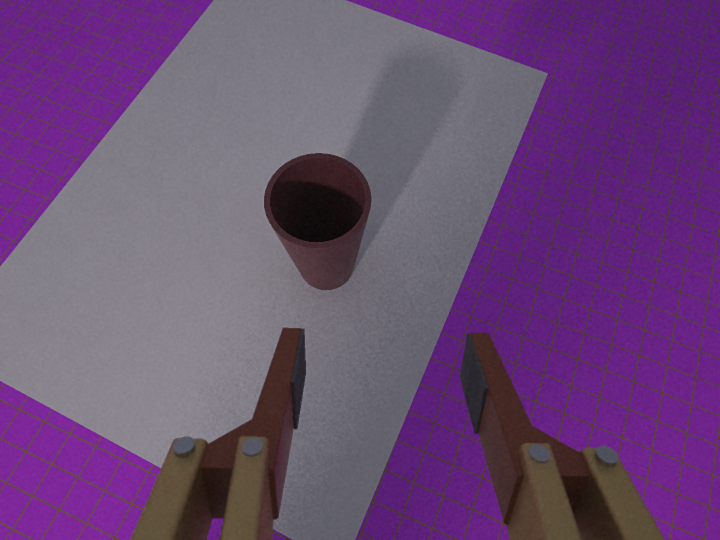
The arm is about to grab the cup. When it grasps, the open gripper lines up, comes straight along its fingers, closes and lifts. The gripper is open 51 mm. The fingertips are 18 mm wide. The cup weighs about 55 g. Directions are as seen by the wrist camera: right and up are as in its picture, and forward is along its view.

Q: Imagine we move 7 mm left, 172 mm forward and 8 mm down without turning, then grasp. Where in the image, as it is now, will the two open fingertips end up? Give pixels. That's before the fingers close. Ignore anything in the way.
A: (324, 319) and (398, 321)

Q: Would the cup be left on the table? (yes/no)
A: yes

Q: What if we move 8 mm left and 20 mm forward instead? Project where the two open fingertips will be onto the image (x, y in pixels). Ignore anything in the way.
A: (288, 341) and (428, 345)

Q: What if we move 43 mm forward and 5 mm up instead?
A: (317, 320) and (440, 323)
